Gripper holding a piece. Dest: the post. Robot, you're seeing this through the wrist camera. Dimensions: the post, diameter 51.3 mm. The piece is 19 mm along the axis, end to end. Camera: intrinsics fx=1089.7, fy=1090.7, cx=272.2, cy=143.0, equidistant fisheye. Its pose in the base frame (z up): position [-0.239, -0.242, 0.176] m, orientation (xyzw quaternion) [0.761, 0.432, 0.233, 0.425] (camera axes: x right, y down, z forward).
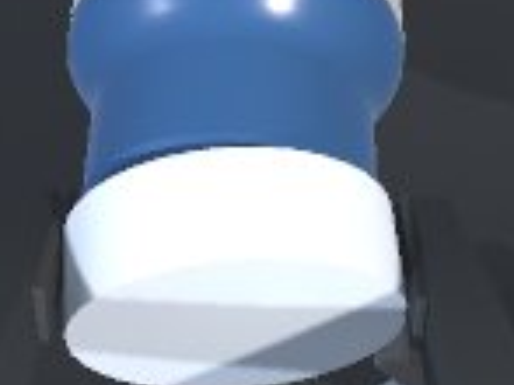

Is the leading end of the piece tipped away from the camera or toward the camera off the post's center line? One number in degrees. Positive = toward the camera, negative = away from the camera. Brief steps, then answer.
Leading end at x=228, y=231
10 mm back along its center line: x=233, y=285
If it were straight, that would be at x=226, y=285
The difference has a component of 0.1 px away from the camera
At about 2.51 px/mm, that's 0.1 / 2.51 = 0.0 mm
Its rear end leans asin(0.0 / 10) = 0° that way
Answer: 0

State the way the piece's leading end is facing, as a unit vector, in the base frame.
[-0.06, -0.09, -0.99]

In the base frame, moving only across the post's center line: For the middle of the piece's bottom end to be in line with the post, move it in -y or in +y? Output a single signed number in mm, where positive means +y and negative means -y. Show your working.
Move right ≈ 0.0 mm, along [0.56, 0.83, 0.00]
Move away from the camera ≈ 2.3 mm, along [0.83, -0.56, 0.00]
y: 0.0 × 0.83 + 2.3 × -0.56 = -1.3 mm
Answer: -1.3

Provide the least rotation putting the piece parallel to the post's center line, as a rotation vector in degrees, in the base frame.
[5, -4, 0]

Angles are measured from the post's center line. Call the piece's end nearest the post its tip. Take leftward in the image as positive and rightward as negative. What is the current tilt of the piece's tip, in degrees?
6°

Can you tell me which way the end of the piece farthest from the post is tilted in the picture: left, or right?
Right

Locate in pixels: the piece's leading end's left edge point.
x=65, y=240

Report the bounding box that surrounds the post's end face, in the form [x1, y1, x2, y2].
[87, 142, 370, 277]

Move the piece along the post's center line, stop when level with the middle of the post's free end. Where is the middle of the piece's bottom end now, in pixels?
x=229, y=211

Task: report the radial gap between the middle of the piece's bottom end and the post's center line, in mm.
2.3
